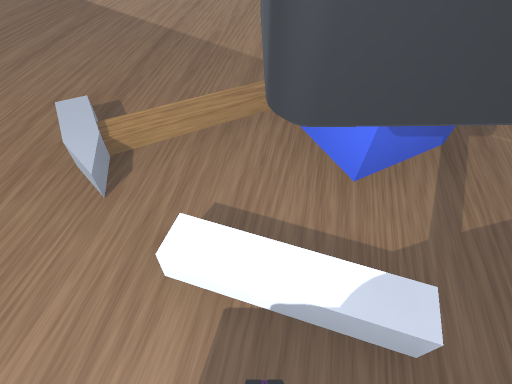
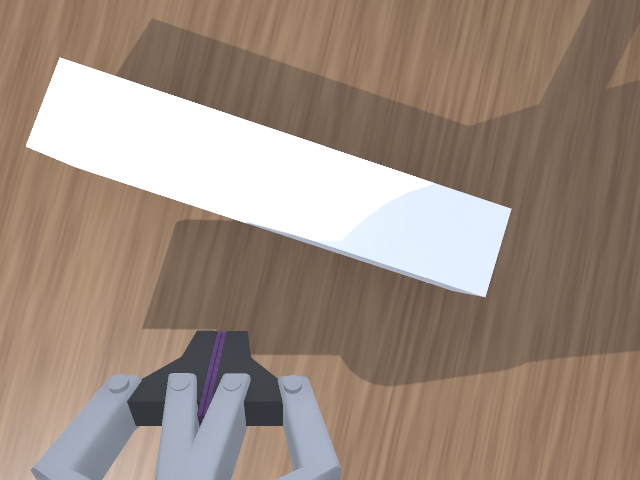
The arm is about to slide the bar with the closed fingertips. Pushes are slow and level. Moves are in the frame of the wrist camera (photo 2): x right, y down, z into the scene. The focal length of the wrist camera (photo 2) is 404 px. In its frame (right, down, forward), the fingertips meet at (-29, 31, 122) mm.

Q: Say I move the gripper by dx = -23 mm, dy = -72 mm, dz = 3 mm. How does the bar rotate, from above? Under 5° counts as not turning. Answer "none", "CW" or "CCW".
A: CW

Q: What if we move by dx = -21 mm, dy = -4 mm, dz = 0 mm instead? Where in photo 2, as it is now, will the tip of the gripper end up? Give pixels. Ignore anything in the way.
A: (154, 329)
